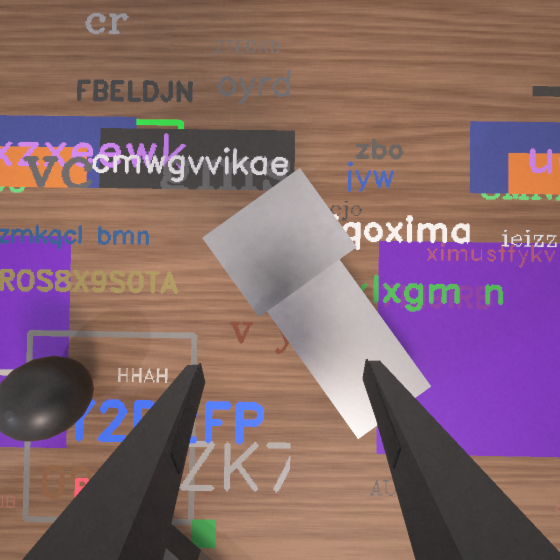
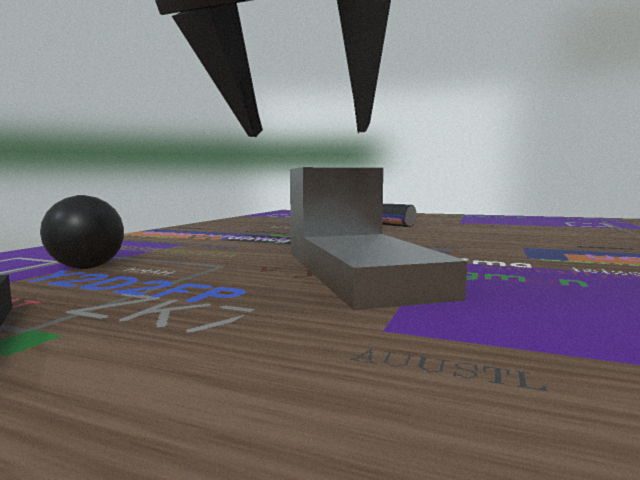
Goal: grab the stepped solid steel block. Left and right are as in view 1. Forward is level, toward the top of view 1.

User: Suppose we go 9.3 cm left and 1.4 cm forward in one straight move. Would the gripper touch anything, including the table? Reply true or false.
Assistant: false
